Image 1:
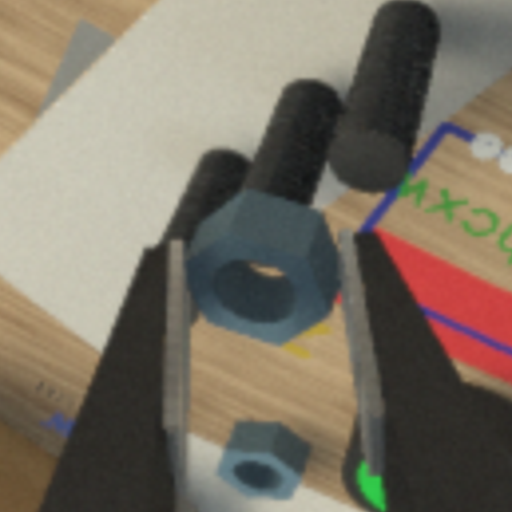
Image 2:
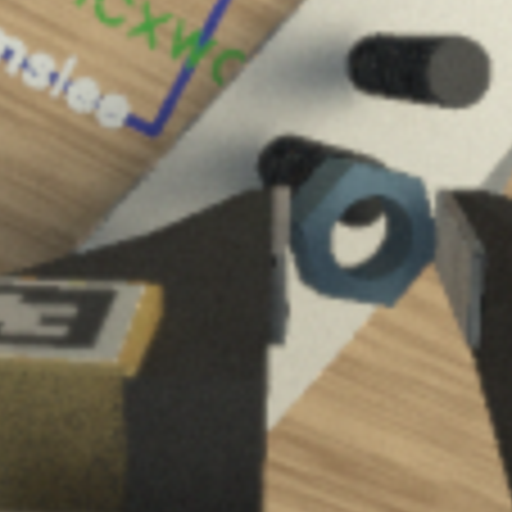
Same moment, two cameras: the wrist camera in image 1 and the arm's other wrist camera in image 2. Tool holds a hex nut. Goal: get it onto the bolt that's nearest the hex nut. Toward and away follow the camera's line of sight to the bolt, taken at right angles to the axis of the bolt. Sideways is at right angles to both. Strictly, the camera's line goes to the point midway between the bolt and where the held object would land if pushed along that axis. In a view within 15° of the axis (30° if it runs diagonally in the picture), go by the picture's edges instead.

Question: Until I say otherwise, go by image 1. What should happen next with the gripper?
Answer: Move the hex nut 2.2 mm to the left and 5.2 mm away from the viewer. Then push it straight on.
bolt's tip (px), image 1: (258, 242)
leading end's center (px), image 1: (273, 245)
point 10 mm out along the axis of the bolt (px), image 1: (241, 287)
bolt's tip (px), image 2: (360, 191)
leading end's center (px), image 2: (347, 225)
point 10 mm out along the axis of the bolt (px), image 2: (384, 200)
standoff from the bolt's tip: 4.6 mm
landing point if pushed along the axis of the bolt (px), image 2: (337, 220)
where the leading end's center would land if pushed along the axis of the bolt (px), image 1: (281, 225)
